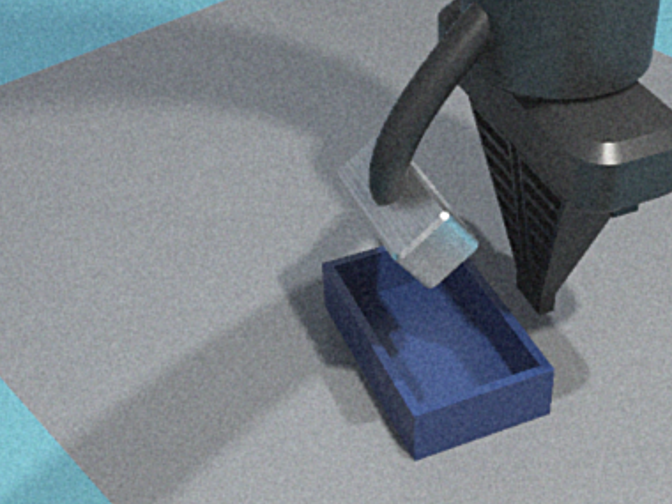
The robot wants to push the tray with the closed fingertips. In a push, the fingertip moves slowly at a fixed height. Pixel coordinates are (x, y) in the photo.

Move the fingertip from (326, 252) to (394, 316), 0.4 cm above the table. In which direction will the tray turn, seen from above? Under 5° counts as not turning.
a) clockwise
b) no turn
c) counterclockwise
b
